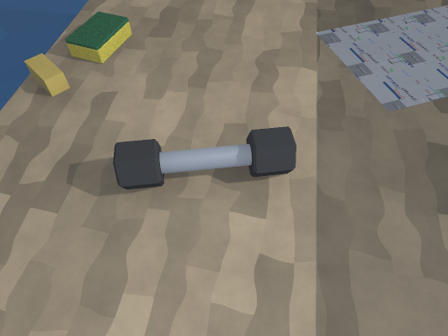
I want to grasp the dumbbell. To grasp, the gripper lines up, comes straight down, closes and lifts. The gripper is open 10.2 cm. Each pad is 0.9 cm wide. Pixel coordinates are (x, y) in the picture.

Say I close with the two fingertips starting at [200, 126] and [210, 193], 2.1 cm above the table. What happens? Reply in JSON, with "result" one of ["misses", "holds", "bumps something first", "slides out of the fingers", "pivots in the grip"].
{"result": "holds"}
